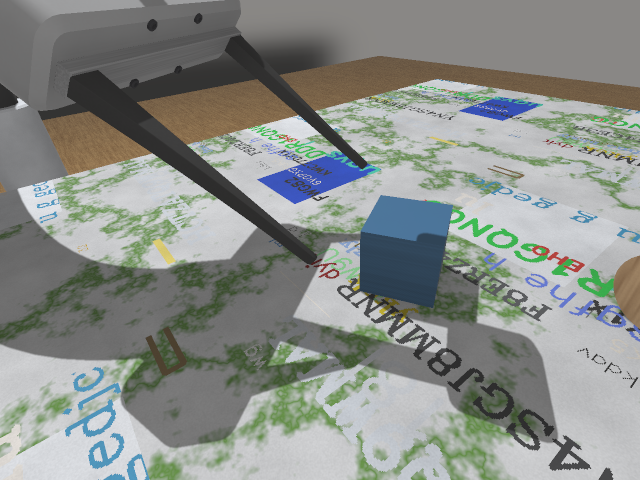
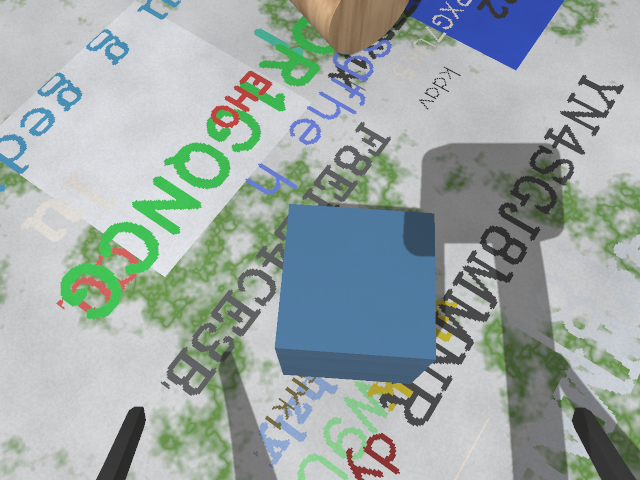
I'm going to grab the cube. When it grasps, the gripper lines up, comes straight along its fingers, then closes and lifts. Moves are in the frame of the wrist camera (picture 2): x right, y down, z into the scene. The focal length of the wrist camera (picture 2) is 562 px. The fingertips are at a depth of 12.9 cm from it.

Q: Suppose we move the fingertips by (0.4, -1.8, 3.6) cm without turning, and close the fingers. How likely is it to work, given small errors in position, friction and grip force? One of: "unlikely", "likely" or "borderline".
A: likely

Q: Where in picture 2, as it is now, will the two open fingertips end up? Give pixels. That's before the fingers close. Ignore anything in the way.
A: (196, 313) and (531, 314)

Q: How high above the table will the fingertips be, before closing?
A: 1.6 cm

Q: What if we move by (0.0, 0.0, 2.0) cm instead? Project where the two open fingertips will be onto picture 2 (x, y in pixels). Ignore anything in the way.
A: (168, 389) and (539, 390)

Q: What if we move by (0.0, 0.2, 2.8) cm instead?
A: (176, 388) and (528, 388)
